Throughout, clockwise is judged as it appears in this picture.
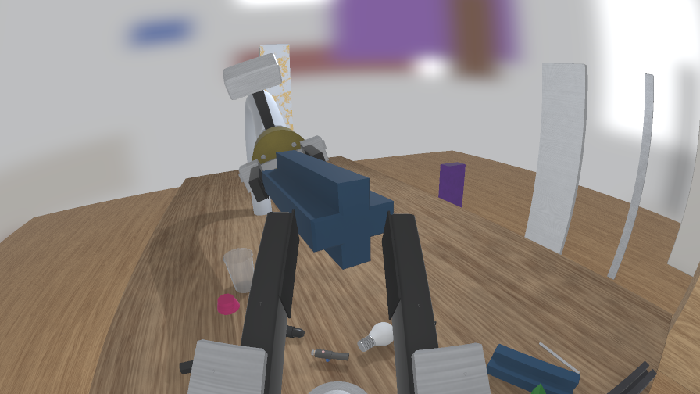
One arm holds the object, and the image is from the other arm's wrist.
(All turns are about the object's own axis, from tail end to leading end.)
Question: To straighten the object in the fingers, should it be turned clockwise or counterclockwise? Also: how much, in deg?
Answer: 16° counterclockwise
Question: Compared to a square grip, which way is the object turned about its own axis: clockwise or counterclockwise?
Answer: Clockwise
